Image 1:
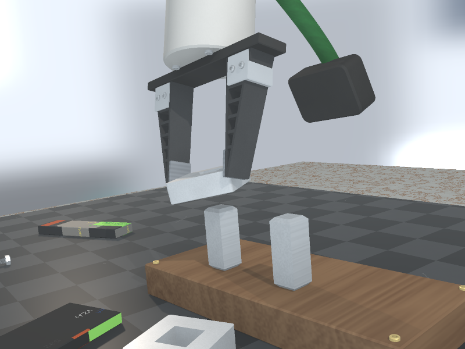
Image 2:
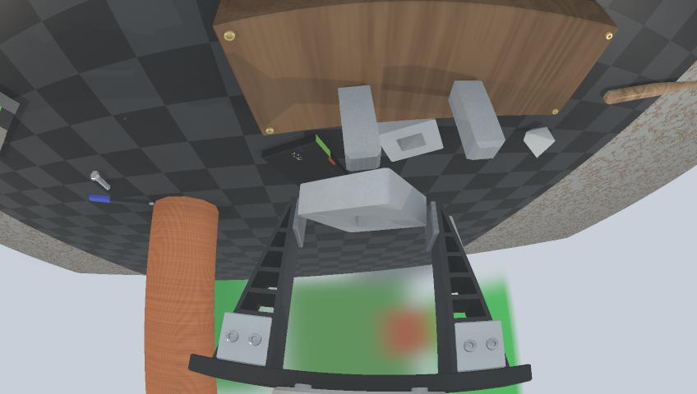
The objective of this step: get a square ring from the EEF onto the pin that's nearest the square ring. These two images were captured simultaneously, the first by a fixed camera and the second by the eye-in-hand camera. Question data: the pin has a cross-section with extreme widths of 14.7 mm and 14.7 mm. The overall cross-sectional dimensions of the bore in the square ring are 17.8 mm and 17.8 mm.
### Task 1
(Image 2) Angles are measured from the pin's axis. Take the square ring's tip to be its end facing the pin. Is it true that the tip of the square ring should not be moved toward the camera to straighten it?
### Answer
Yes

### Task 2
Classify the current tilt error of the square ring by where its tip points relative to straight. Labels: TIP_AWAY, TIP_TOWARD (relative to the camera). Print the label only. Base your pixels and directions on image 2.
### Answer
TIP_TOWARD

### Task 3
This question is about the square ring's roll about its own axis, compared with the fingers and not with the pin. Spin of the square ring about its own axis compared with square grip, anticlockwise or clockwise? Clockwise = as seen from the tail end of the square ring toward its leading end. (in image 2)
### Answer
Anticlockwise

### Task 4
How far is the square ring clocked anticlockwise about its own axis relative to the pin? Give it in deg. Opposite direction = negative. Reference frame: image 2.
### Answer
31

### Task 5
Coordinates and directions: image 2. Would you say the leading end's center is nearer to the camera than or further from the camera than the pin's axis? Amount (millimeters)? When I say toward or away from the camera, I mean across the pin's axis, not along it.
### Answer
Further, 5 mm

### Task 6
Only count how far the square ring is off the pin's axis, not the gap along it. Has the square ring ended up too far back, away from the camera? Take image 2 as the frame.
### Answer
Yes

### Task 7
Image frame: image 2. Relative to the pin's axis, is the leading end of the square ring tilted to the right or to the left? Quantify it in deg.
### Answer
Right, 8 degrees
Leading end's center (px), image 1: (212, 191)
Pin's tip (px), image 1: (220, 206)
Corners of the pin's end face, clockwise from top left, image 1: (208, 207), (221, 204), (232, 205), (219, 209)
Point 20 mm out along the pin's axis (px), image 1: (217, 174)
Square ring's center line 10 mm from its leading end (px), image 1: (208, 176)
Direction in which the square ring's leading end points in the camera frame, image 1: [0.24, 0.97, 0.09]
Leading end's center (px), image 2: (366, 190)
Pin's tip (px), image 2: (363, 164)
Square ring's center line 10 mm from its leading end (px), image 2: (365, 214)
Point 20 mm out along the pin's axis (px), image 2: (369, 208)
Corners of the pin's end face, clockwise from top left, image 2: (350, 159), (377, 156), (375, 168), (351, 171)
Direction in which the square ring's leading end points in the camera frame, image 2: [0.04, -0.96, 0.28]
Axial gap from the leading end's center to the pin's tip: 10 mm
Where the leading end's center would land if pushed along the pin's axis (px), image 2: (363, 169)
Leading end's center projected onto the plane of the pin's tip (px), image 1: (214, 208)
